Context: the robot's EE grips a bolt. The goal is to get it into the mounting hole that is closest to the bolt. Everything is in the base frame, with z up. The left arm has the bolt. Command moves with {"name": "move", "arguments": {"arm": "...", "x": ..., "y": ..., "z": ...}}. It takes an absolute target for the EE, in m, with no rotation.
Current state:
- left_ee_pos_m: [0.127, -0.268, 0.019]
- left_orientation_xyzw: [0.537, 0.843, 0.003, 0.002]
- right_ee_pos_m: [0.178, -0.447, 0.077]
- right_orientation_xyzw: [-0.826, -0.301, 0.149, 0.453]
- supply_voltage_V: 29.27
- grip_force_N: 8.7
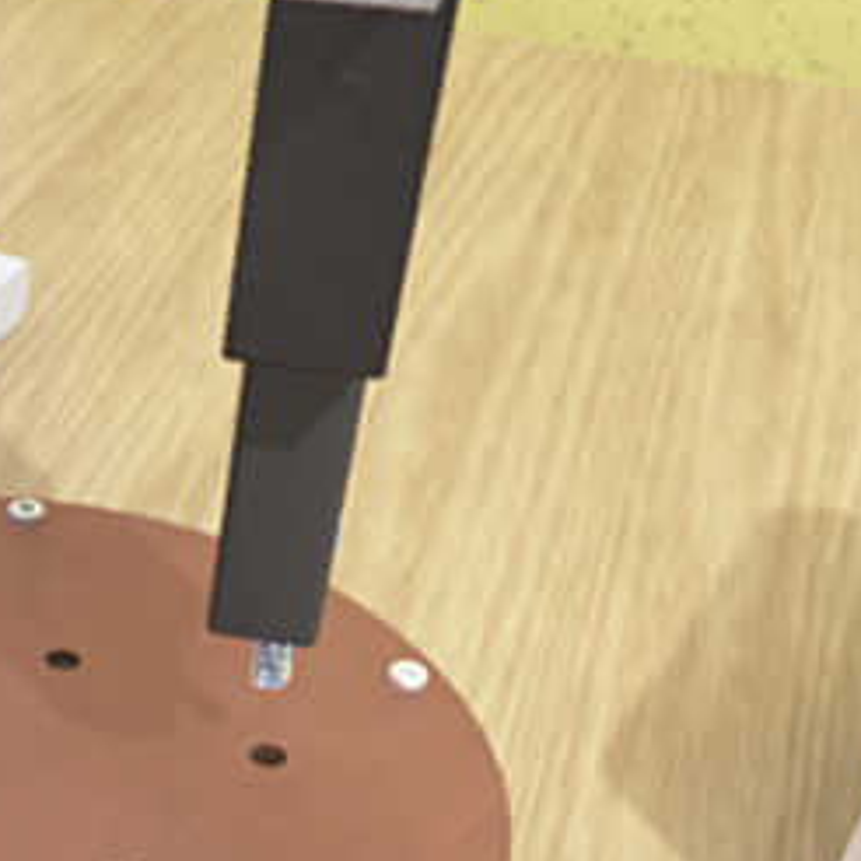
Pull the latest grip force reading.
8.7 N

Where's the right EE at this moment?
[0.178, -0.447, 0.077]

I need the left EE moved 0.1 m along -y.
{"name": "move", "arguments": {"arm": "left", "x": 0.127, "y": -0.368, "z": 0.019}}

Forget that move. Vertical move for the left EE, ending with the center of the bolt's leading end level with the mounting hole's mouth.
{"name": "move", "arguments": {"arm": "left", "x": 0.127, "y": -0.268, "z": 0.004}}
